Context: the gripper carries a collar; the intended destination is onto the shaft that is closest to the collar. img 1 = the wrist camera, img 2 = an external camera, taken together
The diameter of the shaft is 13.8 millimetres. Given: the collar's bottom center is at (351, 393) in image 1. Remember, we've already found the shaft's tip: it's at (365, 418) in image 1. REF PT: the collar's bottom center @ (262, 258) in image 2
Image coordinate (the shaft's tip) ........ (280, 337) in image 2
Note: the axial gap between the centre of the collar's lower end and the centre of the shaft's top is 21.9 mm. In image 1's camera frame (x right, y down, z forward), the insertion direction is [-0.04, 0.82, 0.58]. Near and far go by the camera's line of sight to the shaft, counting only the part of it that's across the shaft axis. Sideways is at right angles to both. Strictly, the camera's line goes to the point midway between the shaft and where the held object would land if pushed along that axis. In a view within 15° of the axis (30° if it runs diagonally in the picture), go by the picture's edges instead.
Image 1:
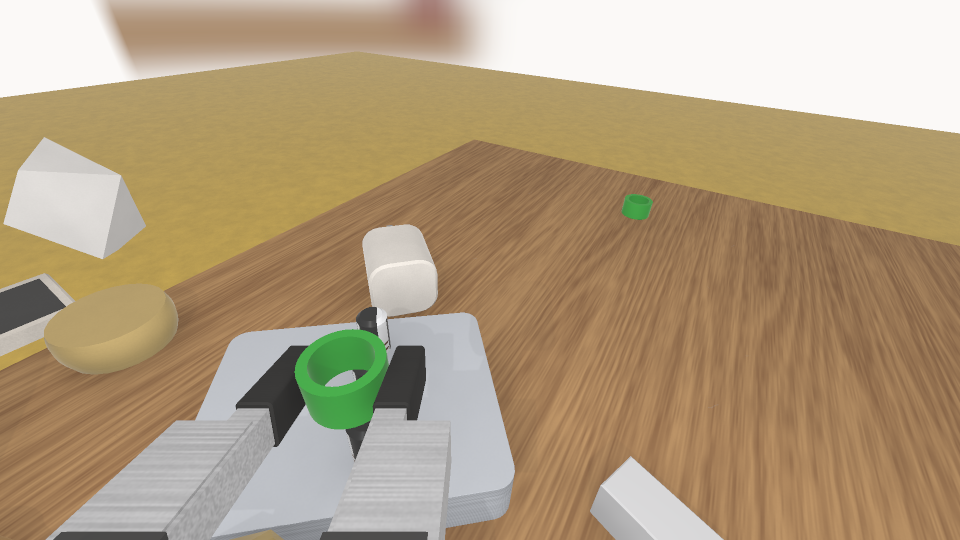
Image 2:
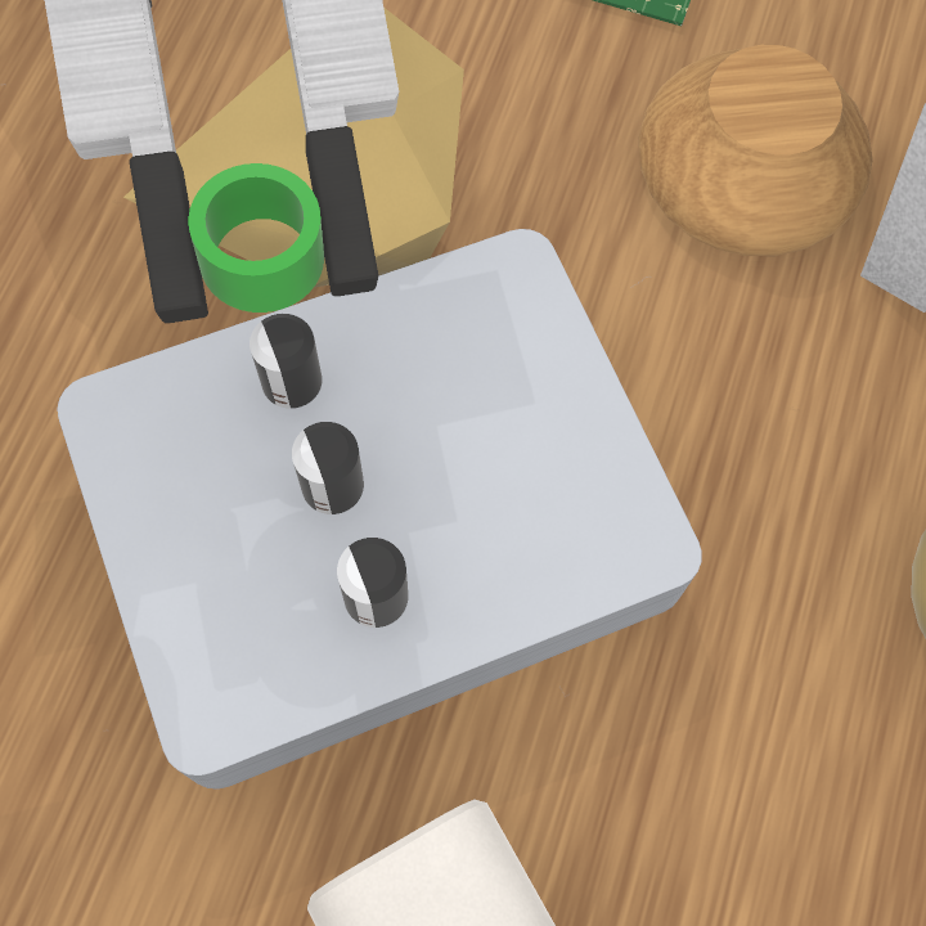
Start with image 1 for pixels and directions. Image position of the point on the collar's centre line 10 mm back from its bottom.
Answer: (344, 370)
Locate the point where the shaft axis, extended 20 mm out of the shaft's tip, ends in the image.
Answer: (356, 380)
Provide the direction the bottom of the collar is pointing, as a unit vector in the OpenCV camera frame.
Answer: [0.00, 0.82, 0.58]
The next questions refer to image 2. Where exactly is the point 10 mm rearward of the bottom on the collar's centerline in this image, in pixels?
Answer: (257, 231)
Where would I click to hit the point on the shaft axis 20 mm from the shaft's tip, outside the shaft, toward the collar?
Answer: (269, 291)
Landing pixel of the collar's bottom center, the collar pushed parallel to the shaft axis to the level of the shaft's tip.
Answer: (275, 311)
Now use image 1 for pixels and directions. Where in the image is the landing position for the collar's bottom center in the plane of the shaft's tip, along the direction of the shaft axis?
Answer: (360, 435)
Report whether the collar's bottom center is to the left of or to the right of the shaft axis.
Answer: left
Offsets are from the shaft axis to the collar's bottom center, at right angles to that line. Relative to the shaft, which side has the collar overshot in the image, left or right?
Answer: Left
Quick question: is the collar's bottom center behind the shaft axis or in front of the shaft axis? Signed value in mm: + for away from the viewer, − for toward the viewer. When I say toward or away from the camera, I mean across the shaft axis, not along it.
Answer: -6.0
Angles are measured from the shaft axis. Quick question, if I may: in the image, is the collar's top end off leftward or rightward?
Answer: It is off 2° leftward.
